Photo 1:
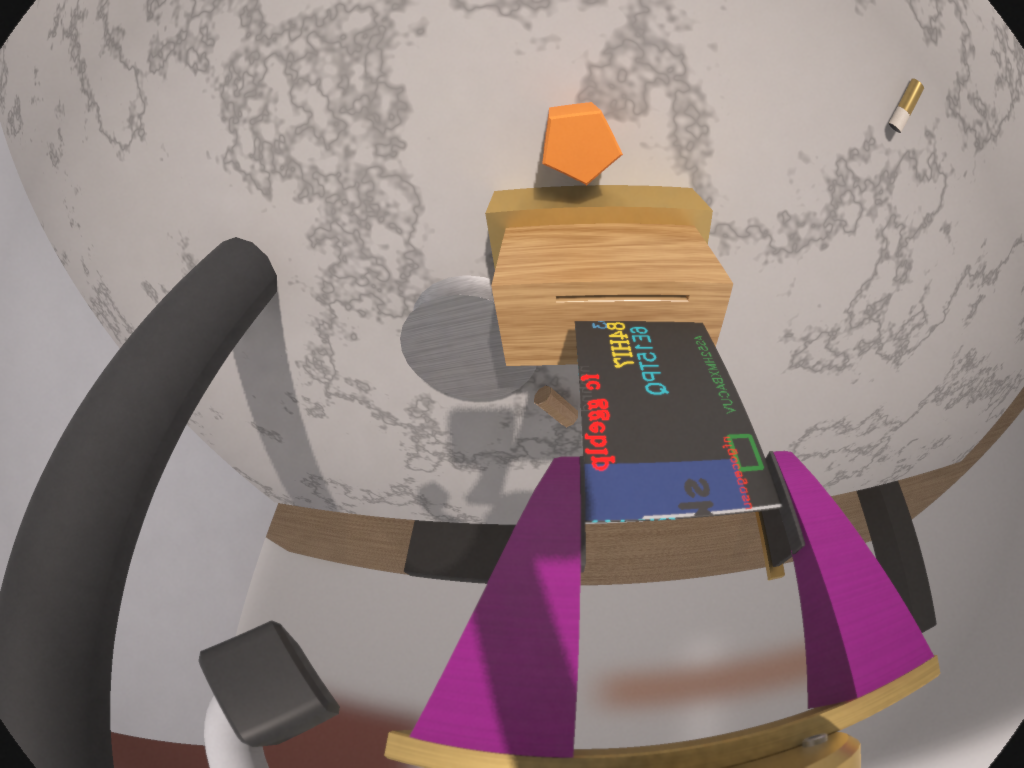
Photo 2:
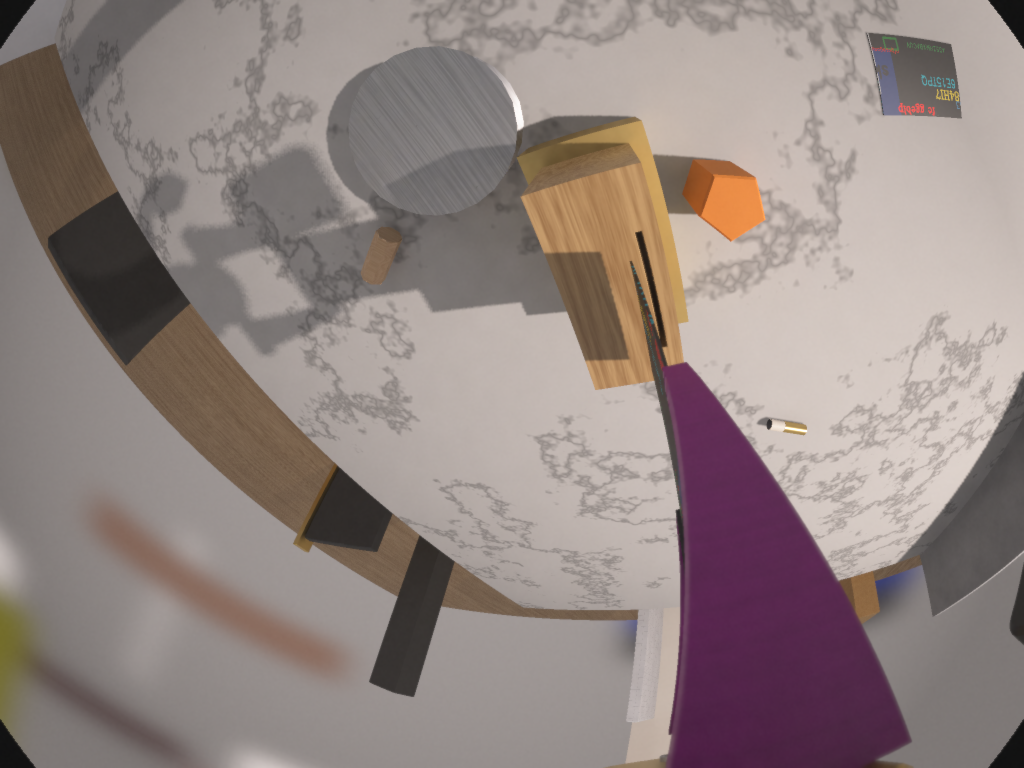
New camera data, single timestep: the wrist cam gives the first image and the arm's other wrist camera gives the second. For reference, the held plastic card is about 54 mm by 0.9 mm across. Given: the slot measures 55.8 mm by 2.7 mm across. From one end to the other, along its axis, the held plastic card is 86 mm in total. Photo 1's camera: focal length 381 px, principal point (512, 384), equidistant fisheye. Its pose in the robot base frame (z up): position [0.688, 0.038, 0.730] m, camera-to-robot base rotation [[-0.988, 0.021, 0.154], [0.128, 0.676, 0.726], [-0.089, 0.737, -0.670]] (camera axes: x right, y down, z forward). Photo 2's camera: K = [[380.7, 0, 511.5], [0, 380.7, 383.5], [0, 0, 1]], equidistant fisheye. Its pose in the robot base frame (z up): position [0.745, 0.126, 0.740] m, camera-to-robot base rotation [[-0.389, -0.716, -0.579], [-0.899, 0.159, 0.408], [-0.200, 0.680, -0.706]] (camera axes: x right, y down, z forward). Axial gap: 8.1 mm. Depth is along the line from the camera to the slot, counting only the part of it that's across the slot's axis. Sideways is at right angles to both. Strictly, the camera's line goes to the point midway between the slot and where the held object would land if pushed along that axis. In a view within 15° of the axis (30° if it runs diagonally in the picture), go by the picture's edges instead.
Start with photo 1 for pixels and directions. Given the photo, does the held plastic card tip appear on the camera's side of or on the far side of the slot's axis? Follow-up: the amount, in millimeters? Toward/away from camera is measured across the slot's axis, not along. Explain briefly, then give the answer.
Photo 1: tip at (640, 321), slot at (624, 297)
Photo 2: tip at (643, 320), slot at (653, 294)
Let g be the gap along the axis, d the offset away from photo 1's camera, and s the offset to the right in photo 1
s ≈ 4.3 mm
In photo 1 it looks 10.8 mm out along the axis: 0.58 g + 0.81 d - 0.02 s = 10.8
In photo 2 it looks -6.1 mm across the axis (right is positive): -0.96 d + 0.29 s = -6.1
Solving: g = 8.1 mm, d = 7.7 mm
Final answer: far side, 7.7 mm
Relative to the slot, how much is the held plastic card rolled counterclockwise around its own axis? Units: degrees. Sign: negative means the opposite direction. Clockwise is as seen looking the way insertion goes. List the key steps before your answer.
Across its tip, its midline runs from (578, 321) to (699, 323)
Matched to the slot, that would run from (578, 323) to (699, 321)
So it's rolled about 2° clockwise
Final answer: -2
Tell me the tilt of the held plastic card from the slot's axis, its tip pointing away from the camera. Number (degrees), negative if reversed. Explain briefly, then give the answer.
If it were straight, the held plastic card would be seen about 40° from end-on
It's seen about 35° from end-on
Its rear end leans 40 - 35 = 5° towards the camera, so its tip points away from the camera
Final answer: +5
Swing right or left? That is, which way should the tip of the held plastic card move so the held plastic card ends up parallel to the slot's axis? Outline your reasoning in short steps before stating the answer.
Tip at (640, 321)
50 mm back along its center line: (668, 412)
If it were straight, that would be at (663, 422)
The difference has a component of 6.0 px right
At about 3.17 px/mm, that's 6.0 / 3.17 = 1.9 mm
Its rear end leans asin(1.9 / 50) = 2° that way, so its tip points left
Final answer: right
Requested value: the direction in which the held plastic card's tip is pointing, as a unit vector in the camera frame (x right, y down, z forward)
[0.09, -0.67, 0.74]
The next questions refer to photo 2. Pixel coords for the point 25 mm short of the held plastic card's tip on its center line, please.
(654, 359)
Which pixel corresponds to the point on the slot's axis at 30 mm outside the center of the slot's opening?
(661, 337)
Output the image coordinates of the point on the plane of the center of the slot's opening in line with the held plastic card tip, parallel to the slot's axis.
(642, 309)
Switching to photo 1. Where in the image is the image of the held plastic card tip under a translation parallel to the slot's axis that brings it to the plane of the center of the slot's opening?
(637, 309)
